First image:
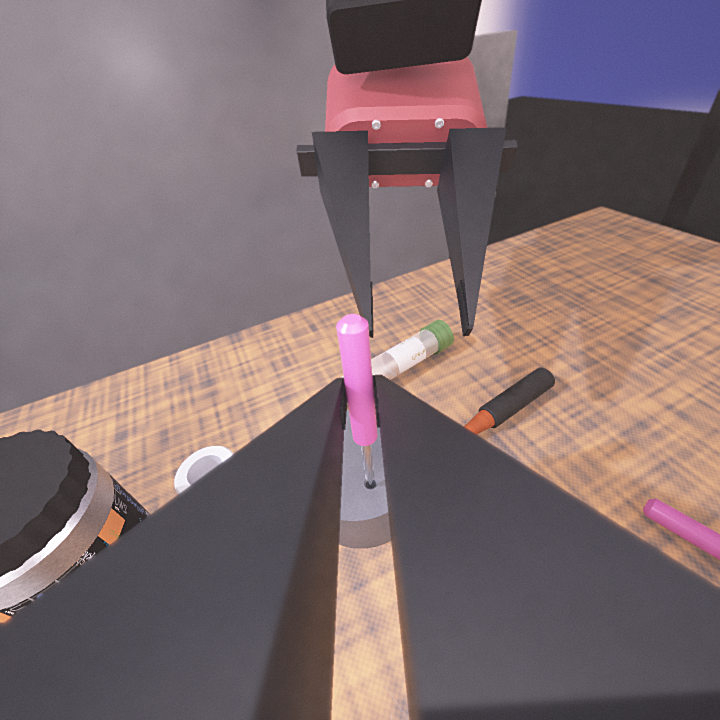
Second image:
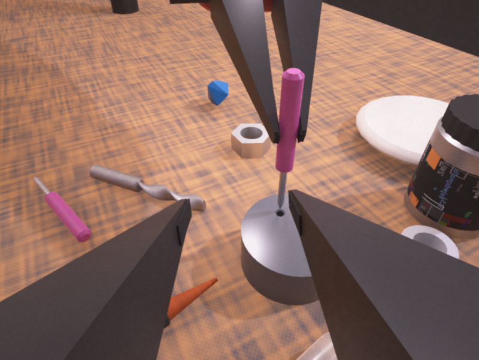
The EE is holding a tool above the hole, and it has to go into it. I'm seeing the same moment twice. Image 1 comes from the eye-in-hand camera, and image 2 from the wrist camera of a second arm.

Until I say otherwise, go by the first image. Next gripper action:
Tilt the tool's upper end 2.0° to the near side, pivoting on its tip. Move the tool 0.0017 m to the far side. Then guide it straight in.
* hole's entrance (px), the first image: [370, 483]
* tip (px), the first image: [370, 484]
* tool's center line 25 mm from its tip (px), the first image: [366, 450]
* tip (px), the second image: [279, 208]
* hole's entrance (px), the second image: [280, 212]
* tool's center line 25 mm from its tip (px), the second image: [282, 179]
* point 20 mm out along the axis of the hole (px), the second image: [282, 189]
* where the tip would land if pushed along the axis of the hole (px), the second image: [279, 210]
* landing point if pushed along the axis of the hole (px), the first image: [371, 486]

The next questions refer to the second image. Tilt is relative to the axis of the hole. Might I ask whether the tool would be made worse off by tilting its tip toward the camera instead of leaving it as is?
No
